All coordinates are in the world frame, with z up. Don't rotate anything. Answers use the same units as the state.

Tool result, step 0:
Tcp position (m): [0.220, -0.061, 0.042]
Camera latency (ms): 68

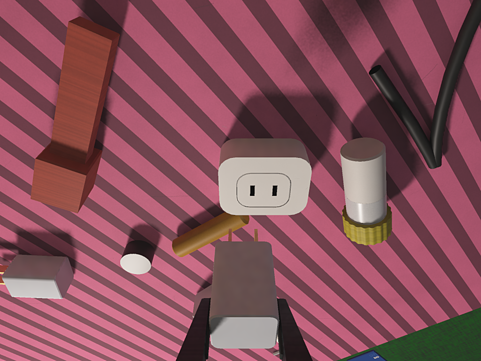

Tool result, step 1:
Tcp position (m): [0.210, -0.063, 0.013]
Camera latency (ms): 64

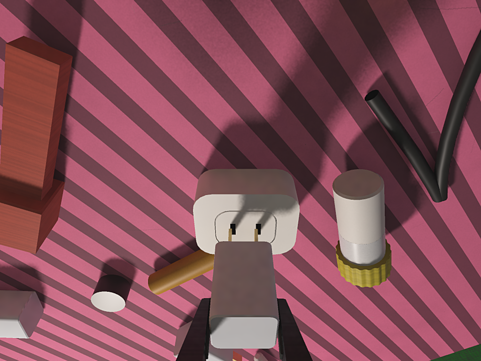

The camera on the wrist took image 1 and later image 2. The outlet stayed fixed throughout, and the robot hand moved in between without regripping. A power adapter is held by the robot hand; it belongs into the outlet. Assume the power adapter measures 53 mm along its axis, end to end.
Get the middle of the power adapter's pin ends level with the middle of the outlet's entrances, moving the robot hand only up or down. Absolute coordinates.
[0.210, -0.063, 0.012]
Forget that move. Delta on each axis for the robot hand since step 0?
[-0.010, -0.002, -0.029]
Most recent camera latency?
64 ms
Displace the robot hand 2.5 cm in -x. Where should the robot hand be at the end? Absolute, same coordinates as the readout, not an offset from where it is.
[0.185, -0.063, 0.013]
